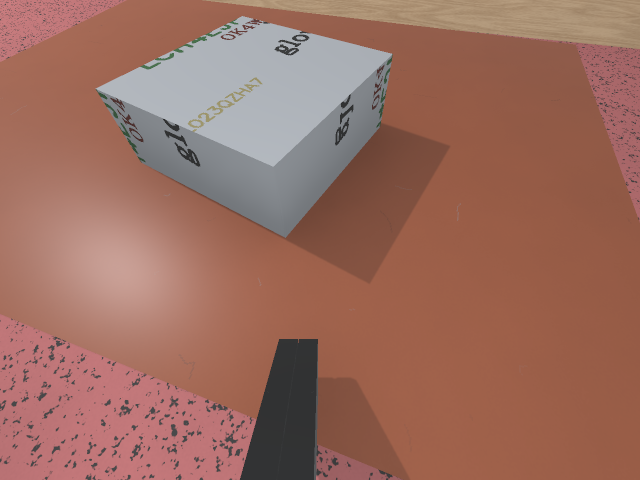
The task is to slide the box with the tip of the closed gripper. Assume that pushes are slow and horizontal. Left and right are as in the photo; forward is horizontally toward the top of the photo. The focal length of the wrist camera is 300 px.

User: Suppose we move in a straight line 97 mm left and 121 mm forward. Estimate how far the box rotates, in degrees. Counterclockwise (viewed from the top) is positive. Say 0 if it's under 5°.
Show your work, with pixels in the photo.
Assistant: The push goes from (299, 363) to (132, 132).
In the photo, it goes mostly up.
The center of mass is at (260, 110). Projected to the push's height, it's at (264, 131).
The push's line passes left of the center of mass.
Pushing up, left of the center of mass, turns it clockwise.
Answer: -12

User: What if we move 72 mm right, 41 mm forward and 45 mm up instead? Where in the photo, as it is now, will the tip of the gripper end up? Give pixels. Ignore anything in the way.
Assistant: (559, 163)

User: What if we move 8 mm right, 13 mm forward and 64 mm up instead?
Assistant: (323, 184)
